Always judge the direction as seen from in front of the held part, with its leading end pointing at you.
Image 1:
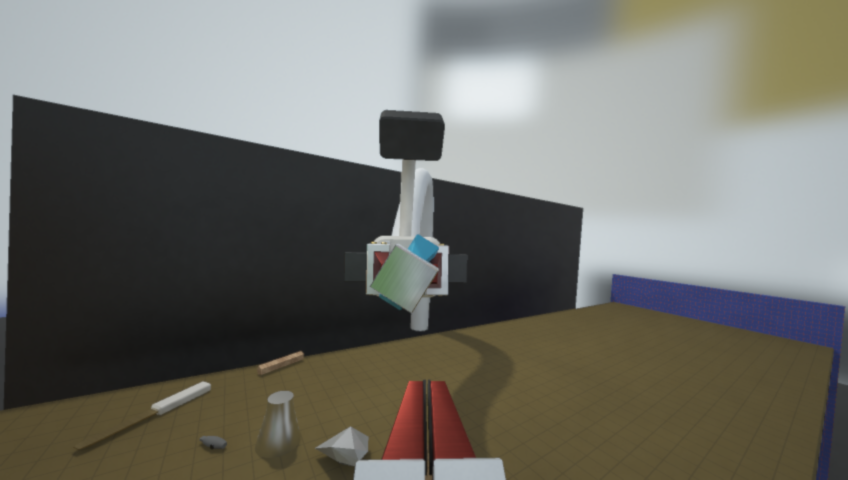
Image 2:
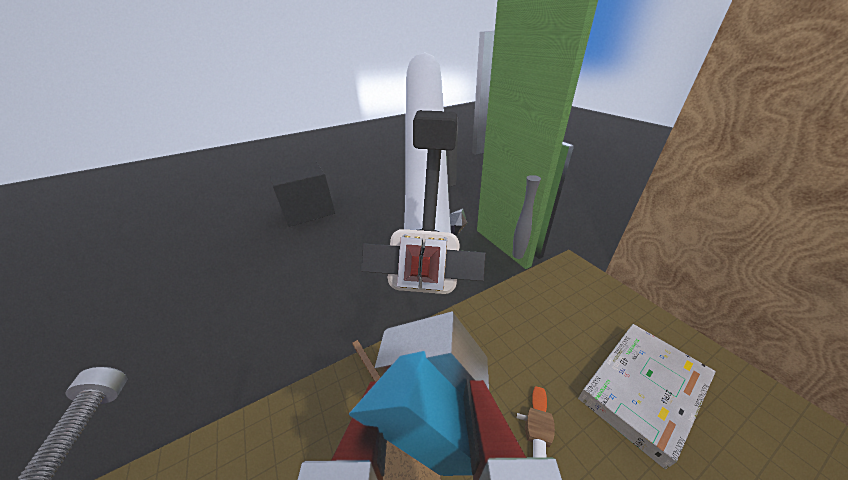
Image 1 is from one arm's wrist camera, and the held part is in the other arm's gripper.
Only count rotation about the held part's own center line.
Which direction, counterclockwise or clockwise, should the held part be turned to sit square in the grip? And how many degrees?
30.4° counterclockwise

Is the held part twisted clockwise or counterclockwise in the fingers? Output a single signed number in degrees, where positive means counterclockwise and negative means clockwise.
-30.4
